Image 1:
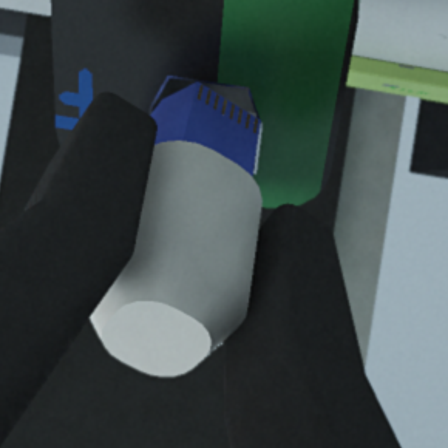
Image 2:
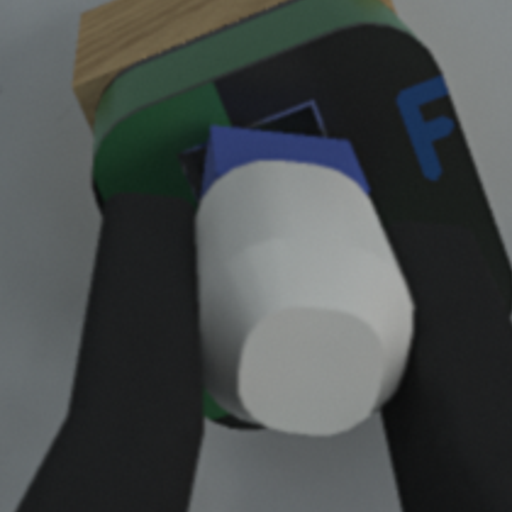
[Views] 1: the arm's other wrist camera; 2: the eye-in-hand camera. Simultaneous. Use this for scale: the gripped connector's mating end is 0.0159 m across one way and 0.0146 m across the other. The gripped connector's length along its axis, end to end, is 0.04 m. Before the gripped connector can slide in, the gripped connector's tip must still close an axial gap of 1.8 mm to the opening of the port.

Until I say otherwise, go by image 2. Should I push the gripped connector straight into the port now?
No. Swing the gripped connector's tail end 2 deg to the right, pivoting on its tip. Roll it 29 deg anticlockwise, as seen from its tail end. Then guide it straight in.
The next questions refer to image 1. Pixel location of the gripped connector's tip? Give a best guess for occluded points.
[202, 131]
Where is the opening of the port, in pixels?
[205, 124]
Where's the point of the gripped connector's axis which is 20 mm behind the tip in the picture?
[182, 222]
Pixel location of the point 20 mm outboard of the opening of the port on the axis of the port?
[179, 212]
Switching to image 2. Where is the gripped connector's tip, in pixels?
[270, 190]
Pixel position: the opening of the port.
[268, 186]
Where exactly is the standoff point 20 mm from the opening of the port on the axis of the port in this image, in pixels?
[291, 256]
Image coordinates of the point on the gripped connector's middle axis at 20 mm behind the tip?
[287, 266]
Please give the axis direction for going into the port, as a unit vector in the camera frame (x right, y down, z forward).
[0.03, -0.30, 0.95]
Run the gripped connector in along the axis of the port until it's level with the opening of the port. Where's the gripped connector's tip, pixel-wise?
[268, 185]
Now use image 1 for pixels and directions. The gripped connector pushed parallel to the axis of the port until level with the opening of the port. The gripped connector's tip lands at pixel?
[204, 124]
